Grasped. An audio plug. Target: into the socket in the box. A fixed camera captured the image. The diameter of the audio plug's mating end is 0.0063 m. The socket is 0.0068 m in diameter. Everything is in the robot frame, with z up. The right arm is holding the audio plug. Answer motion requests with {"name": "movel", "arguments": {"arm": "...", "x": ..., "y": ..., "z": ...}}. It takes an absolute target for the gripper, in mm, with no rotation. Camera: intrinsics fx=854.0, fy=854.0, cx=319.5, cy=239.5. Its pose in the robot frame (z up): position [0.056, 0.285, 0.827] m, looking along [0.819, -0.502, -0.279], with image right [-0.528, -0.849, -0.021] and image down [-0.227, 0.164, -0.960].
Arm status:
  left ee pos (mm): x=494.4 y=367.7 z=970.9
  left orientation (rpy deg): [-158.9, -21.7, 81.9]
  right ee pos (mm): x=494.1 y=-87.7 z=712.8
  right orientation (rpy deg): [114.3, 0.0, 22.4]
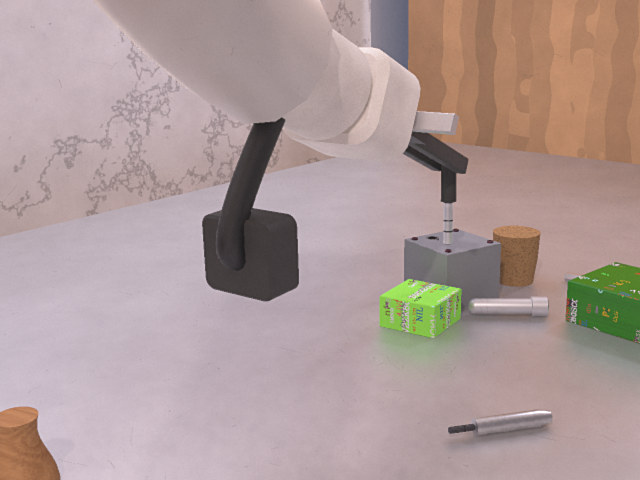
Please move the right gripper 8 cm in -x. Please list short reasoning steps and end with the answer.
Now at x=494.1 y=-87.7 z=712.8
Move by x=-80.0 y=0.0 z=0.0
x: 494.1 - 80.0 = 414.1
y: -87.7 + 0.0 = -87.7
z: 712.8 + 0.0 = 712.8
Answer: {"name": "movel", "arguments": {"arm": "right", "x": 414.1, "y": -87.7, "z": 712.8}}
